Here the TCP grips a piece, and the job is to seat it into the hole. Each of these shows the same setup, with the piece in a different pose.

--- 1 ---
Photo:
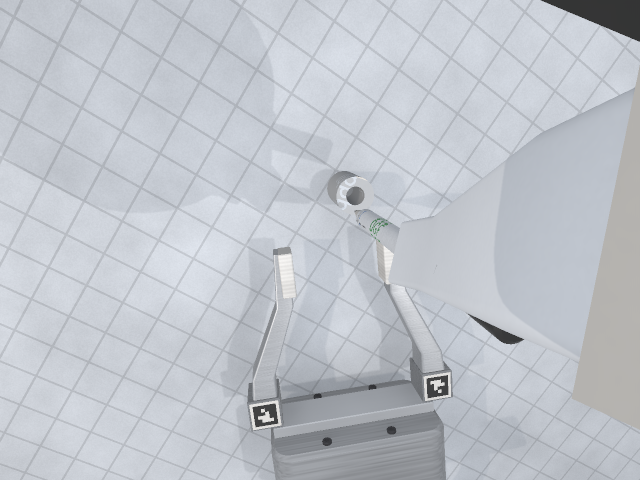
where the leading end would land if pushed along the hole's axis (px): [350, 207]
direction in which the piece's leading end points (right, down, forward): [-0.15, -0.23, 0.96]

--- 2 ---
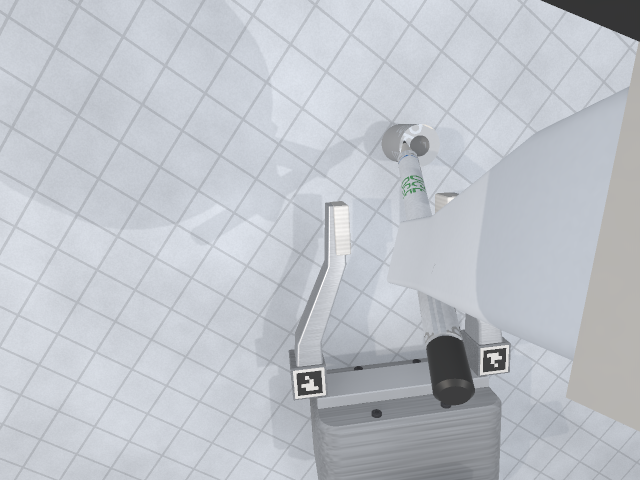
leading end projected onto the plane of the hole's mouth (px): [403, 141]
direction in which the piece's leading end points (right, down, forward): [0.08, -0.58, 0.81]

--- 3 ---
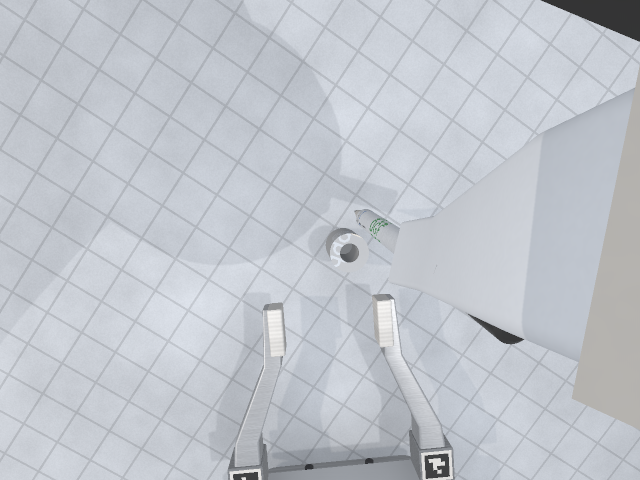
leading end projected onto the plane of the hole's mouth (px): [354, 210]
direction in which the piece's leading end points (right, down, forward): [-0.15, -0.23, 0.96]
